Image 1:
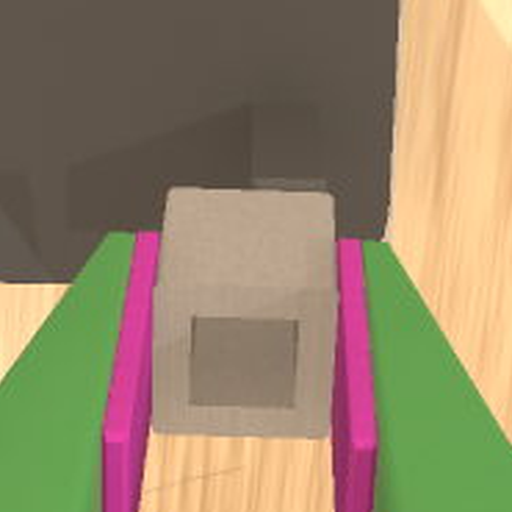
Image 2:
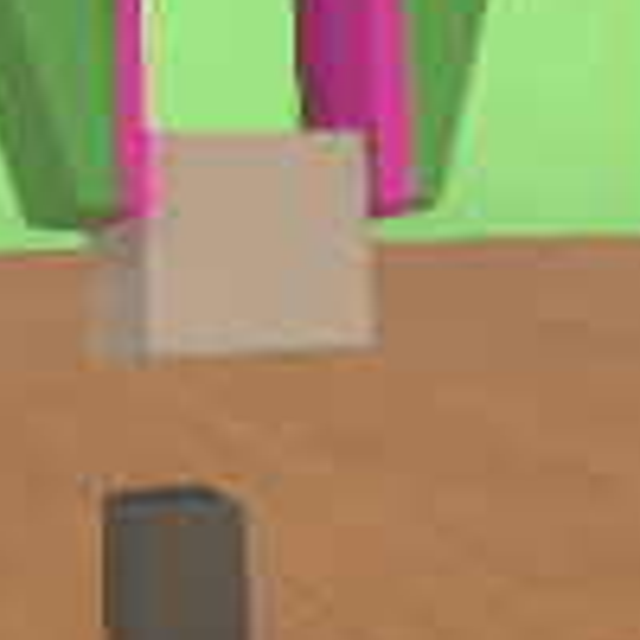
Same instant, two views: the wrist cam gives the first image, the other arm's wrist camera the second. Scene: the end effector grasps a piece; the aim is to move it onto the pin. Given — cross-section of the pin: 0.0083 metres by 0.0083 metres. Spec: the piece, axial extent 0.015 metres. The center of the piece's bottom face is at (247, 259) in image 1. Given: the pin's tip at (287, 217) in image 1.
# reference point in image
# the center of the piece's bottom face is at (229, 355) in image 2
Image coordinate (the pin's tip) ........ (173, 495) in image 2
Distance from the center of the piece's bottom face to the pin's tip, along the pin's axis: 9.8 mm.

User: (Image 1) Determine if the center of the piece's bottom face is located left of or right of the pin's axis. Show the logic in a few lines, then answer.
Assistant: Leading end at (247, 259), pin at (287, 217)
Gap along the axis ≈ 9.8 mm
Pushed straight on, it lands at (248, 213)
Its miss has a component of 39.1 px left
Scale that way ≈ 9.16 px/mm
Offset = 39.1 / 9.16 = 4.3 mm
So: Left

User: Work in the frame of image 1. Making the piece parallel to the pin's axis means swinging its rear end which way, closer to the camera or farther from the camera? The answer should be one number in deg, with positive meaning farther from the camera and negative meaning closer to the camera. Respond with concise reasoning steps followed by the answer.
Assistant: If it were straight, the piece would be seen about 29° from end-on
It's seen about 36° from end-on
Its rear end leans 36 - 29 = 7° farther from the camera, so its leading end points closer to the camera
So: -7

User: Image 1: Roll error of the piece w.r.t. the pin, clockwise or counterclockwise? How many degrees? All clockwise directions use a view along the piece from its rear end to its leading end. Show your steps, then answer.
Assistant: Across its leading end, its midline runs from (166, 256) to (328, 261)
Matched to the pin, that would run from (166, 257) to (328, 261)
So it's rolled about 1° clockwise
So: 1° clockwise
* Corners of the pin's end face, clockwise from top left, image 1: (256, 186), (321, 187), (318, 247), (254, 246)
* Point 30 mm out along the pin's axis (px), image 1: (294, 380)
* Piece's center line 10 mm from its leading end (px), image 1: (245, 324)
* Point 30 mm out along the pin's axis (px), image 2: (165, 73)
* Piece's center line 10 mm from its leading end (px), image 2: (222, 216)
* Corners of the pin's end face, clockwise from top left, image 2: (112, 490), (204, 483), (235, 499), (140, 506)
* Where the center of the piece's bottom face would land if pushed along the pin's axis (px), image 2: (231, 491)

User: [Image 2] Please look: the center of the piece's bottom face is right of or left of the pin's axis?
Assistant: Right

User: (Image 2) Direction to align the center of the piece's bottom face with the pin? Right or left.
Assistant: Left
